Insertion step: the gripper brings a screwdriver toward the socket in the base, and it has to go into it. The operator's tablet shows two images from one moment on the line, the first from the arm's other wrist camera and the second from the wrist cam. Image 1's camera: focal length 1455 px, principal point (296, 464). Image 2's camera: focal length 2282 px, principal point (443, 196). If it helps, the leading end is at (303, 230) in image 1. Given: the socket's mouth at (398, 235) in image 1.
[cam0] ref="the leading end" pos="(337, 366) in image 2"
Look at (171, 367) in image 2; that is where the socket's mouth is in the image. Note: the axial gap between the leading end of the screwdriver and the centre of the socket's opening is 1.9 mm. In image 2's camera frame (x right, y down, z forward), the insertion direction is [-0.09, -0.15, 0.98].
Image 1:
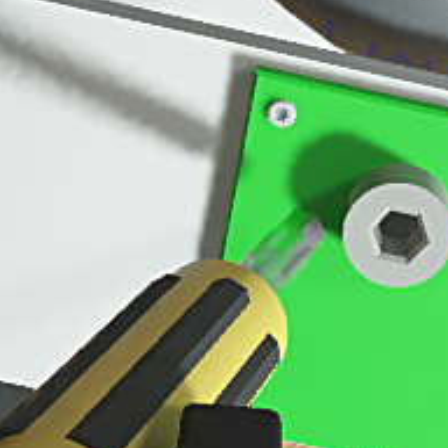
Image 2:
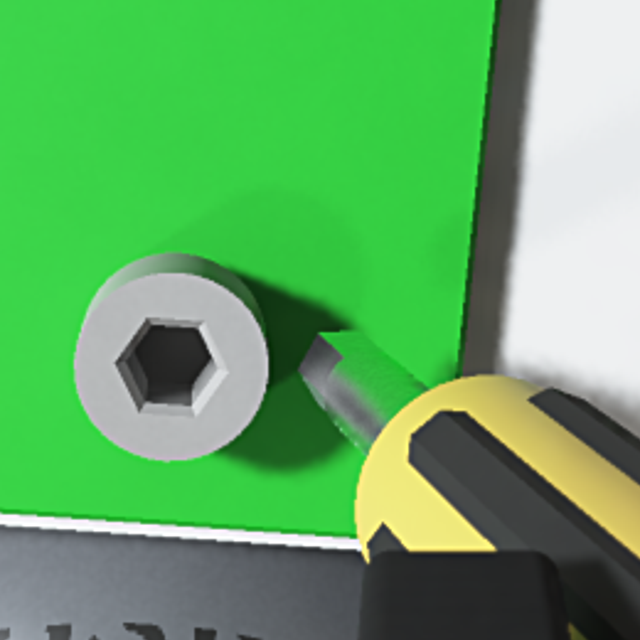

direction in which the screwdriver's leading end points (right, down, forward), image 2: [-0.29, -0.16, 0.94]
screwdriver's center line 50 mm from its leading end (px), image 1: (199, 348)
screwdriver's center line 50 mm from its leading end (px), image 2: (516, 534)
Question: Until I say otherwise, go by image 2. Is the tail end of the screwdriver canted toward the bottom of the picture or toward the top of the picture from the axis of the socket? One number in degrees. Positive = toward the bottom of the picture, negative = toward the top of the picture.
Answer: 1
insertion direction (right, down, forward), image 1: [0.08, -0.49, 0.87]
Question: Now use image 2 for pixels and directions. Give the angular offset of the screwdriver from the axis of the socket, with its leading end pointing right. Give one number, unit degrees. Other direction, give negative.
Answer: -11
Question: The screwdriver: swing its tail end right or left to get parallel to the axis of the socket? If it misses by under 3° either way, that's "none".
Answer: left
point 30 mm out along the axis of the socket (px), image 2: (162, 456)
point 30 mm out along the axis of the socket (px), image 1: (394, 310)
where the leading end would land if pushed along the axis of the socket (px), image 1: (304, 226)
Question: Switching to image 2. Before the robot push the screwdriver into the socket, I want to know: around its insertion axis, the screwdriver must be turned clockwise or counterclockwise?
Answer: Clockwise
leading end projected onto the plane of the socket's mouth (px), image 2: (336, 361)
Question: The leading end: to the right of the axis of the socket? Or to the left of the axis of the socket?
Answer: right
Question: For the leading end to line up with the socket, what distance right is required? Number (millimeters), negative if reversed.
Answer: -14.8
